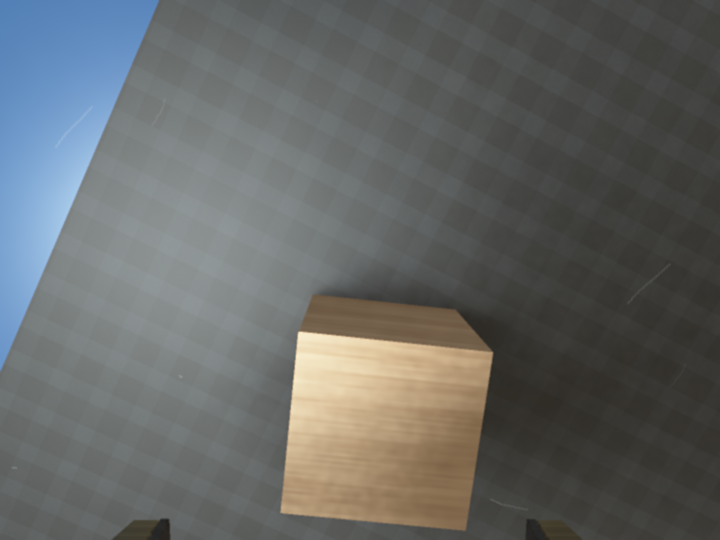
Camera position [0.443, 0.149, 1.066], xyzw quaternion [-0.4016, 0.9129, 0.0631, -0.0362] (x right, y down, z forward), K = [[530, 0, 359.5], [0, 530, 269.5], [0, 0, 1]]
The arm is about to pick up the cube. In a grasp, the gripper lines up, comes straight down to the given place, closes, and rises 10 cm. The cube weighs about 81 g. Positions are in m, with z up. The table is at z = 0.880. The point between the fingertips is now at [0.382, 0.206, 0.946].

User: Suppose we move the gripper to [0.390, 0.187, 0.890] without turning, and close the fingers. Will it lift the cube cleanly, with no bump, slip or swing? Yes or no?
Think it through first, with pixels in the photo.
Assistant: Open fingertips: [250, 381] and [502, 382]
Their height above the table: 0.010 m
Way in: clear.
The fingers overlap it by 0.041 m from their tips.
Width at the pads: 0.052 m
Once gripped, the pads press on it about 5° from head-on.
Weight: about 81 g
Center of mass: [379, 397], 0.001 m horizontally from the middle of where it's gripped
The pads can hold that.
Answer: Yes
